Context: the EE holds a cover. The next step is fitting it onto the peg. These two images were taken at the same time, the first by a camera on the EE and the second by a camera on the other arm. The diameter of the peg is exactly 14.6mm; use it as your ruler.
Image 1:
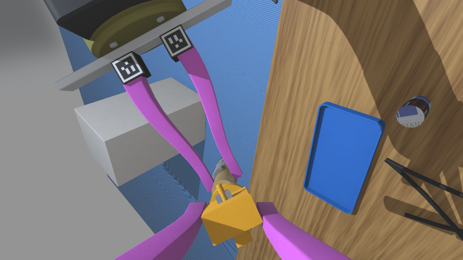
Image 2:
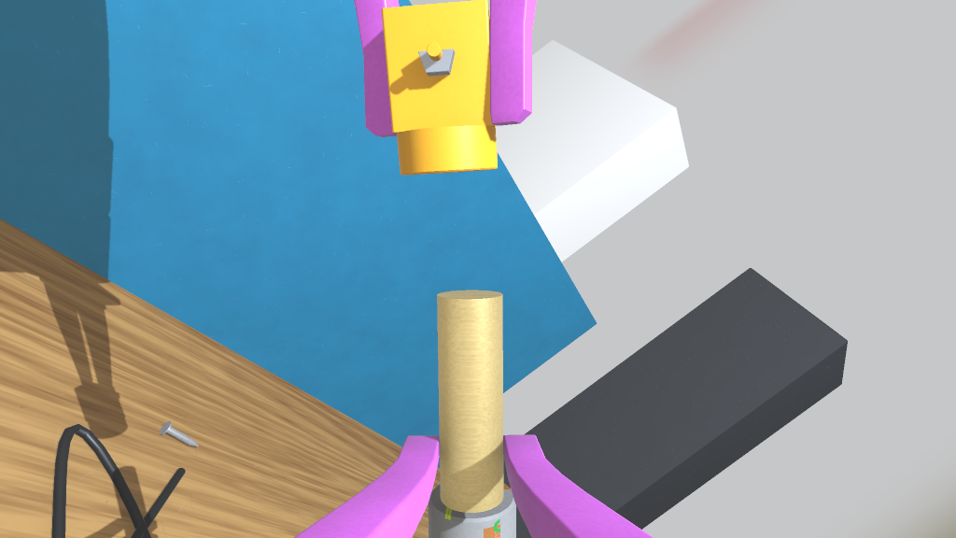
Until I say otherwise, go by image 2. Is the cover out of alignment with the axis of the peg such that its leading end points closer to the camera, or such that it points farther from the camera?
Farther

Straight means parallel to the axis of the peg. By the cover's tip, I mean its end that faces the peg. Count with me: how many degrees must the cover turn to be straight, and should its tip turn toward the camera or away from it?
5 degrees, toward the camera.

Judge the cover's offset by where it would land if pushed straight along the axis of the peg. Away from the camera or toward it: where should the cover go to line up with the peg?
Toward it

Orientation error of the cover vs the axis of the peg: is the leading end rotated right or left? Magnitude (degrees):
Right, 3°

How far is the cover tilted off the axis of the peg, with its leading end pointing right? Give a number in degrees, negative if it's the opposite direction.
3

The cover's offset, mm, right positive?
-4.2 mm
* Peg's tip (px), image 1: (223, 191)
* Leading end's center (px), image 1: (231, 203)
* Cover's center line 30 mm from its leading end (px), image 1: (231, 217)
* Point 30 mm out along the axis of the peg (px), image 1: (221, 205)
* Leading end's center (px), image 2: (449, 172)
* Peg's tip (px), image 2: (469, 294)
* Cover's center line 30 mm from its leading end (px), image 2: (438, 28)
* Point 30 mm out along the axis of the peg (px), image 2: (468, 157)
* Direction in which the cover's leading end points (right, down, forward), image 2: [0.06, 0.98, 0.18]
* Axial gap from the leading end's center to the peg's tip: 27.1 mm
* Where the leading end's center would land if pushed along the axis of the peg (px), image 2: (450, 293)
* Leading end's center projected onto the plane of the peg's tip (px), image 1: (231, 191)

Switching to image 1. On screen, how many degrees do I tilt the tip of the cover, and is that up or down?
6°, up

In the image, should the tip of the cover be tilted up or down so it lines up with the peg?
up
